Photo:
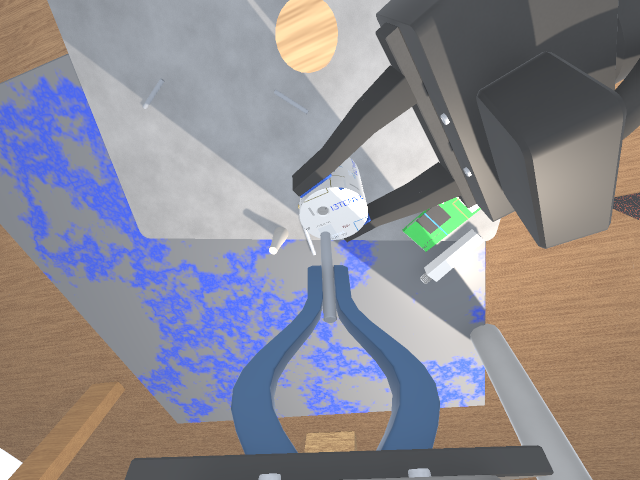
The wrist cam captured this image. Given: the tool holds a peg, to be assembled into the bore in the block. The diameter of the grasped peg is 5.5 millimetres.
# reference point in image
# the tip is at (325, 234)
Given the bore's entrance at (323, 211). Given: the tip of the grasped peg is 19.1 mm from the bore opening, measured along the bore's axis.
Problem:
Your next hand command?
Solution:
It's lined up and straight, so guide it straight in.
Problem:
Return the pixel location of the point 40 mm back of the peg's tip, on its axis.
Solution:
(329, 299)
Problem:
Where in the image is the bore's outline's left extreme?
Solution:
(317, 211)
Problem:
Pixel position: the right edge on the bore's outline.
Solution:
(328, 211)
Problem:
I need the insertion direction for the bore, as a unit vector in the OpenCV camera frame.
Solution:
[-0.03, -0.72, 0.70]
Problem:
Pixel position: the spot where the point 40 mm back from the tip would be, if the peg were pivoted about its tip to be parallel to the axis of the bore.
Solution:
(329, 300)
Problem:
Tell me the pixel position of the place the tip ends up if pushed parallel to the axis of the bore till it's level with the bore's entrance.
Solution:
(323, 211)
